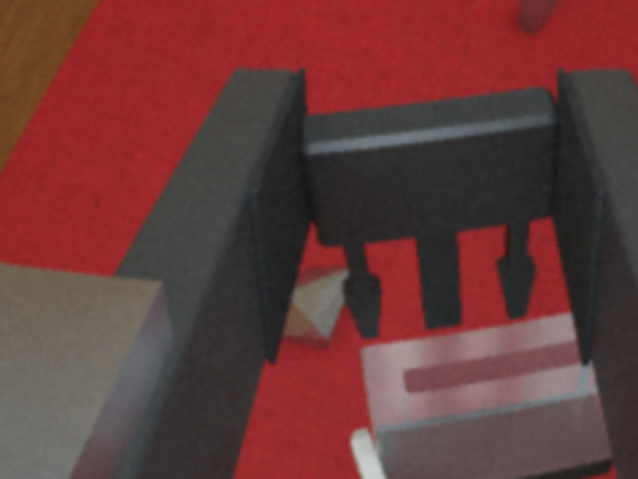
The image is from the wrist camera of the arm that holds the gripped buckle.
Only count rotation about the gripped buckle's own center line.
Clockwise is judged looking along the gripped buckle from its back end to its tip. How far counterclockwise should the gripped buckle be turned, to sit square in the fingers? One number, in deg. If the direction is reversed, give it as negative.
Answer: -8.4
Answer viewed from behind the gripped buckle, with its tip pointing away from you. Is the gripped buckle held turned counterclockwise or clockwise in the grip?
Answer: counterclockwise
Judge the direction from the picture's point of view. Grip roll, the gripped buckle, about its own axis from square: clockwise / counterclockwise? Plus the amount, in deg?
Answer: counterclockwise, 8.4°
